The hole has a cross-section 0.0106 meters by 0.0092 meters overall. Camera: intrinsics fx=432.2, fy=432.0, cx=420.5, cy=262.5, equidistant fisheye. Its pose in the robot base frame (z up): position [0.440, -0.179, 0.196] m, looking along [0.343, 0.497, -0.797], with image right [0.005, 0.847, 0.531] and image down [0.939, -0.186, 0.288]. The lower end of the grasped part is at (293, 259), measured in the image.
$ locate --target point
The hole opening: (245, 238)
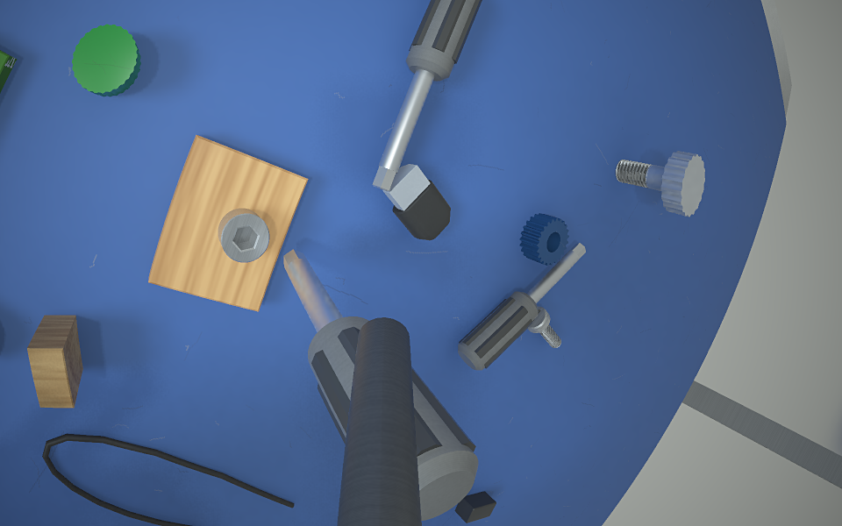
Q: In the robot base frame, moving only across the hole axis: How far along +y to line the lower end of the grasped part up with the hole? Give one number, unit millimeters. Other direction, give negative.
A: -18.5
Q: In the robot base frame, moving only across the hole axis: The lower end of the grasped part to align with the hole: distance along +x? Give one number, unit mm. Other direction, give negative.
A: -11.5
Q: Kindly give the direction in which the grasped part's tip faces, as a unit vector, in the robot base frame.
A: [-0.13, 0.06, -0.99]
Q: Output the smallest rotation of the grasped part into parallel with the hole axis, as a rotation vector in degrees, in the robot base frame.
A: [-3, -8, 0]
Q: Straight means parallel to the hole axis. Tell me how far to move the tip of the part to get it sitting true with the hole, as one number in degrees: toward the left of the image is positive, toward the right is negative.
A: 3°
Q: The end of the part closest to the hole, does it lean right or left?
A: It leans right.
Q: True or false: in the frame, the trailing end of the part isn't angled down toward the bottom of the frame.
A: False
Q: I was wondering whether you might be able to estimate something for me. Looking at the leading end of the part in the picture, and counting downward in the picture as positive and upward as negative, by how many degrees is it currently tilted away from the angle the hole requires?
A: -8°
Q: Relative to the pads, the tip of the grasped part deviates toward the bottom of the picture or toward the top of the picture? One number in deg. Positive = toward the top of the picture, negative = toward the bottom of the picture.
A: 3
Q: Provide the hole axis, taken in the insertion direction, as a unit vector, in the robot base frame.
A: [0.00, 0.00, -1.00]
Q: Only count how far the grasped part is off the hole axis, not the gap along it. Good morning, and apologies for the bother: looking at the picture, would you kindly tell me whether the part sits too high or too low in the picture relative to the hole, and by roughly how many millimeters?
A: Too low, by 11.3 mm
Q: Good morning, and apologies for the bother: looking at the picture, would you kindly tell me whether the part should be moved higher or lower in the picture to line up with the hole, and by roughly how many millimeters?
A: Higher, by 11.3 mm
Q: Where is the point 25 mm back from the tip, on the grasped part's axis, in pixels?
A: (308, 287)
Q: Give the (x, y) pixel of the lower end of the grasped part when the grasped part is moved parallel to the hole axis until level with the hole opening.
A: (291, 257)
